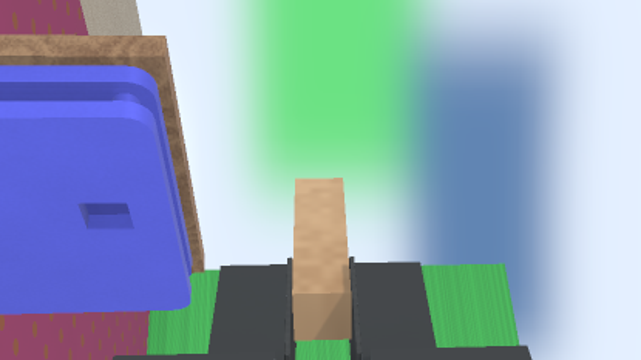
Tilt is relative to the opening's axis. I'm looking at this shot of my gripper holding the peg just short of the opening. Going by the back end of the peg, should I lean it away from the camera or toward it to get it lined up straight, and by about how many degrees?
Away from the camera, 26.5°
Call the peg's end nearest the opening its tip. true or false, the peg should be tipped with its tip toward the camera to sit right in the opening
true
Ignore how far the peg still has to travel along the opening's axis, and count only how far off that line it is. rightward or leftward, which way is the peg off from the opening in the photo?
rightward
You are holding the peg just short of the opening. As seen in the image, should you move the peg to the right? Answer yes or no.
No
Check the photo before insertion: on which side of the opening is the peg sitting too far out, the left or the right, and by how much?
The right, 40 mm
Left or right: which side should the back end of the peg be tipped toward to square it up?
Right
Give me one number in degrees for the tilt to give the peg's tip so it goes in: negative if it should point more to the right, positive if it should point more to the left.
+4.7°
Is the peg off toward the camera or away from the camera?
toward the camera
